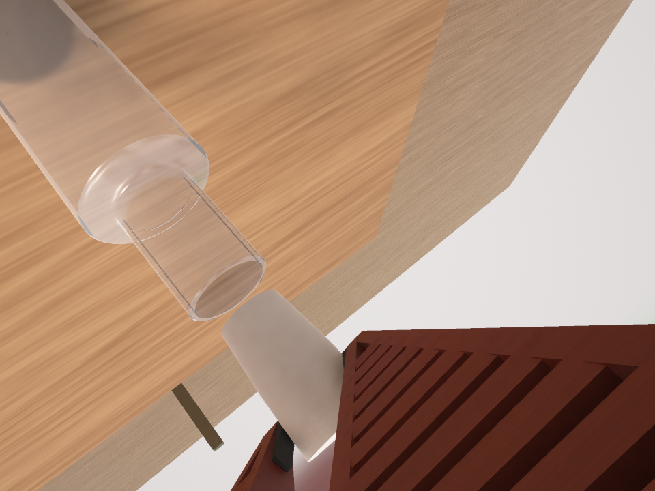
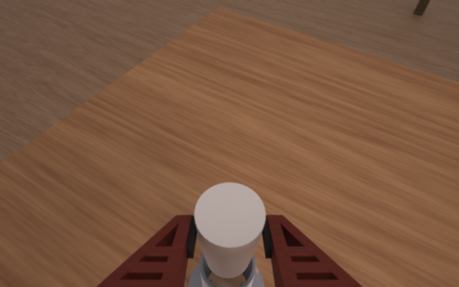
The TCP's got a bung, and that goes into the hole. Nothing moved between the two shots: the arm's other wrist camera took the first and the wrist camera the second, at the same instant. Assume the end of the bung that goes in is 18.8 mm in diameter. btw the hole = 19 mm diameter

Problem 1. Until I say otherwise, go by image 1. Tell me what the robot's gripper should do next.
It's lined up and straight, so push it straight in.
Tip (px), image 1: (251, 314)
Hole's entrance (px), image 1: (230, 290)
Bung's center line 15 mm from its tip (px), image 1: (292, 363)
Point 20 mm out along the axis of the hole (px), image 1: (283, 353)
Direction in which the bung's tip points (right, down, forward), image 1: [-0.66, -0.67, 0.34]
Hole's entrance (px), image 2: (227, 262)
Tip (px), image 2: (227, 254)
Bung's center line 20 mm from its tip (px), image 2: (229, 231)
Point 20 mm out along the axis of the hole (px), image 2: (228, 241)
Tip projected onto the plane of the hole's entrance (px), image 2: (227, 262)
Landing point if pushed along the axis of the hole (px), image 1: (230, 289)

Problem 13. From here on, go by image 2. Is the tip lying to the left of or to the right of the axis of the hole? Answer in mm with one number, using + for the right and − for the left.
-0.1
